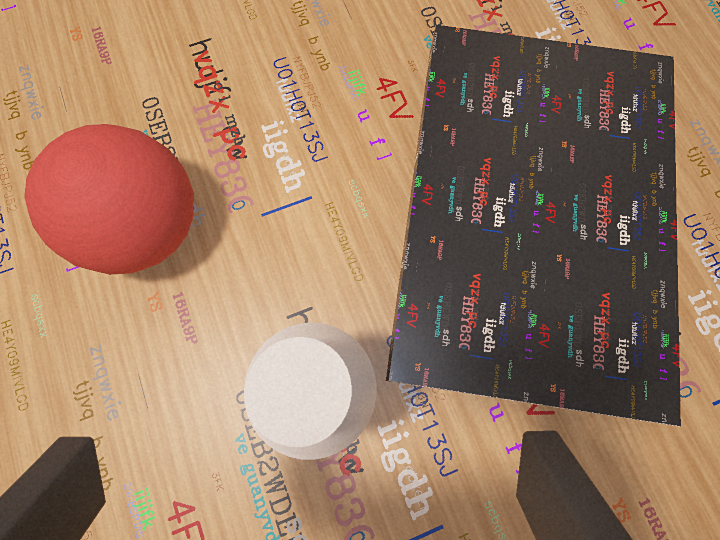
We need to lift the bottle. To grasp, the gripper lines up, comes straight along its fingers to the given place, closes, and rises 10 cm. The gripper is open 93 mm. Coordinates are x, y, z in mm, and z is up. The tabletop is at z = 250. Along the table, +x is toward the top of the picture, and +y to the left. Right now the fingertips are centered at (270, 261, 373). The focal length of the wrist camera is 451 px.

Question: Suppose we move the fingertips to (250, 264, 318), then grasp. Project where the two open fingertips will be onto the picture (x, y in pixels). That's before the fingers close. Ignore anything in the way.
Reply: (175, 503) and (455, 499)

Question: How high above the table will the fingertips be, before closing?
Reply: 68 mm

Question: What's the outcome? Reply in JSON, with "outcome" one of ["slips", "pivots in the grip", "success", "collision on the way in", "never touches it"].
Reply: {"outcome": "never touches it"}

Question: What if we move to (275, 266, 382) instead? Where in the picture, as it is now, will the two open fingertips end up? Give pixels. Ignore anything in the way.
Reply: (63, 447) and (506, 441)

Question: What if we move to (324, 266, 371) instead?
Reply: (118, 239) and (477, 236)

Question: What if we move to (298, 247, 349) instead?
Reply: (211, 349) and (528, 345)

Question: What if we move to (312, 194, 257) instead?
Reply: (376, 333) and (562, 332)
